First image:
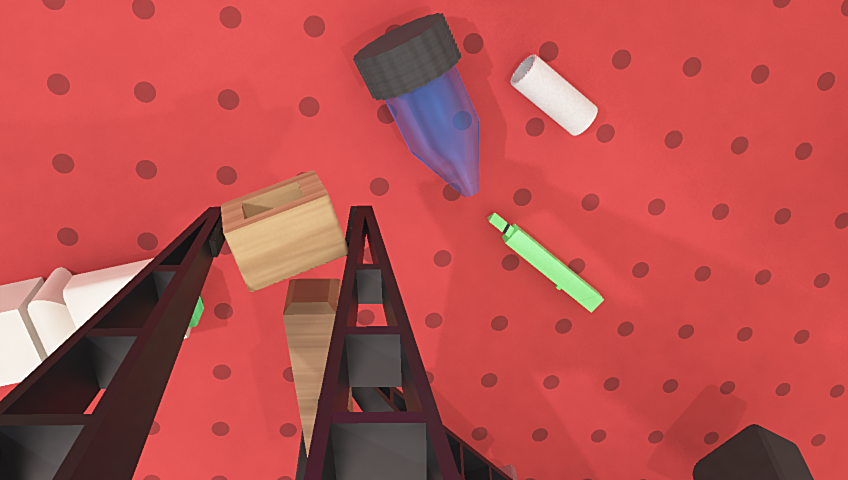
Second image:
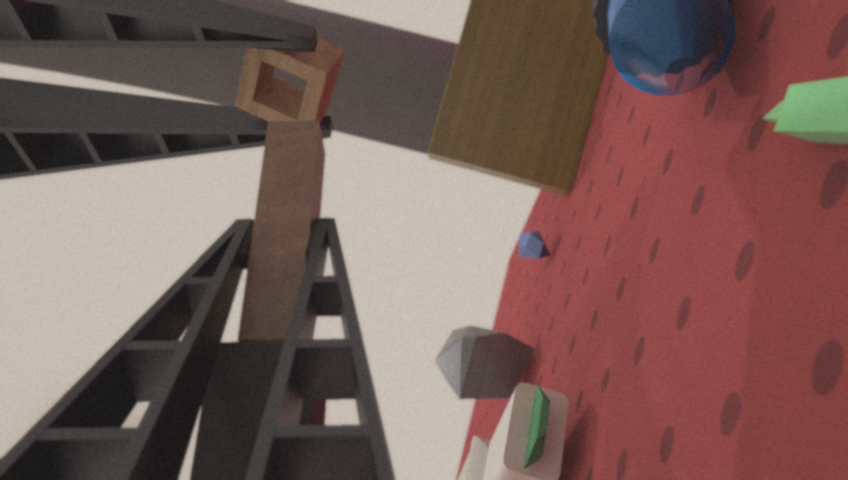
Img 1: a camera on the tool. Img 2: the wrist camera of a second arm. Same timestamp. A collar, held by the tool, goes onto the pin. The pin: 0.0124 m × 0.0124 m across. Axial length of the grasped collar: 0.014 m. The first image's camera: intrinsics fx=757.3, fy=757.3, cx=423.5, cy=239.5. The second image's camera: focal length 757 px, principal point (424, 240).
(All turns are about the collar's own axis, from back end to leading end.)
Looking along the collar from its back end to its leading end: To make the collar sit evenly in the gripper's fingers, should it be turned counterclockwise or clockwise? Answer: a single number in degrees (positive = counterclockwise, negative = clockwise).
-16
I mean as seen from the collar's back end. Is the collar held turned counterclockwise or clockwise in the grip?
Counterclockwise
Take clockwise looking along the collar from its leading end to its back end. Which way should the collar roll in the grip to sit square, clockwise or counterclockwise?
Counterclockwise
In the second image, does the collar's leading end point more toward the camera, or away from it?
Toward
